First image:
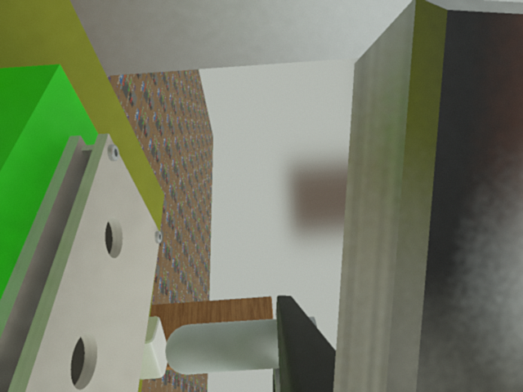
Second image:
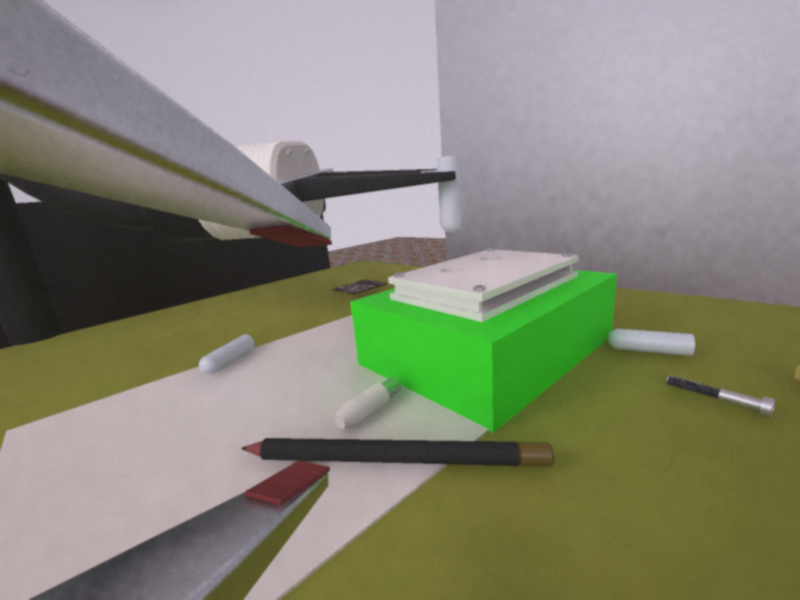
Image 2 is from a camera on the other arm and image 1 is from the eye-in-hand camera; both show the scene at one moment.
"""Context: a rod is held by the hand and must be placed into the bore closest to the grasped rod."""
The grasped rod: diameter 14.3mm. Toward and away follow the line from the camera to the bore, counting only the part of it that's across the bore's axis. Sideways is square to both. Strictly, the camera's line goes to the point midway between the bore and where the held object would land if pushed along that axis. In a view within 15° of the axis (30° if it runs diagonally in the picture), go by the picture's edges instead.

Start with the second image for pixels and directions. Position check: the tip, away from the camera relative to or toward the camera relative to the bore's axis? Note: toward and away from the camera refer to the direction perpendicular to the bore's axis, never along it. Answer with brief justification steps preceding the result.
The second image: tip at (451, 232), bore at (452, 269)
The first image: tip at (166, 350), bore at (84, 360)
Let g be the gap along the axis, d the offset away from the second image's camera, and s the offset to the right in the second image
s ≈ 0.2 mm
In the second image it looks 25.3 mm out along the axis: 0.98 g + 0.22 d = 25.3
In the first image it looks -1.1 mm across the axis (down is positive): -0.9 d - 0.44 s = -1.1
Solving: g = 25.6 mm, d = 1.1 mm
=> Away
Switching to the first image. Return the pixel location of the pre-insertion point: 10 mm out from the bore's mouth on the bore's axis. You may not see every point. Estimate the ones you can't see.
(116, 357)
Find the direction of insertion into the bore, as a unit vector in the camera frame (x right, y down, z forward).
[-1.00, 0.07, 0.00]
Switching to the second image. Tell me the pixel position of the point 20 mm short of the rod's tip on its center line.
(449, 201)
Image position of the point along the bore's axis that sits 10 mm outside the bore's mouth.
(451, 255)
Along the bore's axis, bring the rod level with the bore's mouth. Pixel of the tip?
(452, 269)
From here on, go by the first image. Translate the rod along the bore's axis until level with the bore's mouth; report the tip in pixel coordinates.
(84, 356)
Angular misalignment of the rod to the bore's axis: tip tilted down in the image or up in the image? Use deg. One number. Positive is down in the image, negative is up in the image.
0
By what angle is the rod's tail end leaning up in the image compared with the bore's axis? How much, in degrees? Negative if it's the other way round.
0
